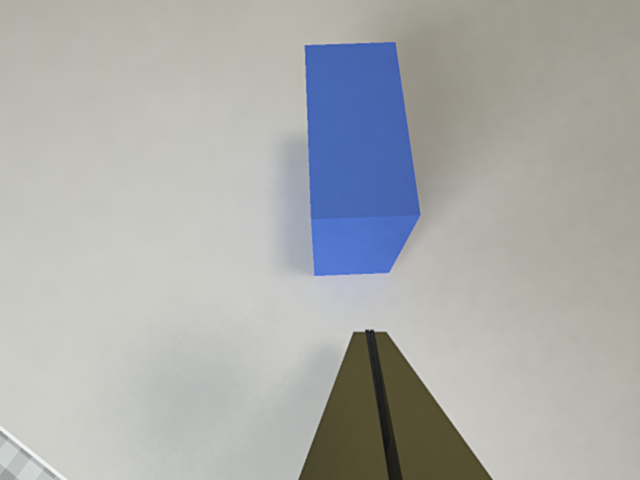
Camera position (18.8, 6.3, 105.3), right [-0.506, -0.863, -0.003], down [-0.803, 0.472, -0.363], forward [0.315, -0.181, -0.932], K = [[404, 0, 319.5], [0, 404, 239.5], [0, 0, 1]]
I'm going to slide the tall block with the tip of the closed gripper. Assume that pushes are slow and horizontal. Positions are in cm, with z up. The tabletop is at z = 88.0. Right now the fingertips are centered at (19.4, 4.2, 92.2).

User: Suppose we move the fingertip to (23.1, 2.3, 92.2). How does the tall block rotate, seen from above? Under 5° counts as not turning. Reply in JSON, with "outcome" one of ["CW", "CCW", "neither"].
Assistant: {"outcome": "neither"}

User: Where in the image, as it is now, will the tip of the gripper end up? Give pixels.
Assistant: (357, 224)

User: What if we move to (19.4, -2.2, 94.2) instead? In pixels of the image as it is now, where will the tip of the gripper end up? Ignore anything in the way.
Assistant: (555, 225)

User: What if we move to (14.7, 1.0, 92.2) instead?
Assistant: (546, 429)

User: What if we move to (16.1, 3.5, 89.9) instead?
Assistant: (428, 426)
